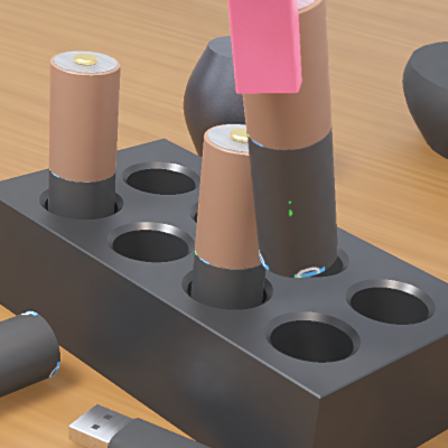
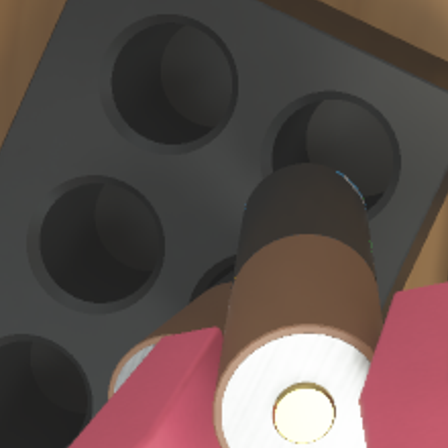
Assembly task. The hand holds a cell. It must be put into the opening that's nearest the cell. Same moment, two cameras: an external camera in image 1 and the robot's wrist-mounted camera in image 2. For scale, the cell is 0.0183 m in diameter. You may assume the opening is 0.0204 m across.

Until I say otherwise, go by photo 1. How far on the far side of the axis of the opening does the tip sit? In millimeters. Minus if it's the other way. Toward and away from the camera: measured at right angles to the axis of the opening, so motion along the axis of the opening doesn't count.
0.4
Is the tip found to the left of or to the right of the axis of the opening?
Left
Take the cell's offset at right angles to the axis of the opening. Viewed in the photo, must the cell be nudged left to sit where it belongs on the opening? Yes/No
No
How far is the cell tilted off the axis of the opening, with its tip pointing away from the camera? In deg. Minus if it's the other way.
12
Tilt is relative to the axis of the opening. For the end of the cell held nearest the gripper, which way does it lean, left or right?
left
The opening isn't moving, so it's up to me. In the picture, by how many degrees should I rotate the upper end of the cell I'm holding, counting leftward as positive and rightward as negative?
-9°
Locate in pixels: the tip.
(298, 254)
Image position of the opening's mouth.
(312, 336)
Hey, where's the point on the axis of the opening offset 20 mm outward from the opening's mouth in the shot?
(323, 263)
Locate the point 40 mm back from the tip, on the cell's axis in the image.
(287, 103)
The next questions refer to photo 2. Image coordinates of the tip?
(305, 222)
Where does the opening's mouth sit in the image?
(330, 161)
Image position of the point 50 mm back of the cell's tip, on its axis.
(304, 353)
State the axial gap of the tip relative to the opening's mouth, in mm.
21.2 mm
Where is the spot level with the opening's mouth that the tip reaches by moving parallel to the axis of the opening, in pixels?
(336, 196)
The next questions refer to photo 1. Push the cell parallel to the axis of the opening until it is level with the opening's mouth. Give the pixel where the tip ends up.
(288, 332)
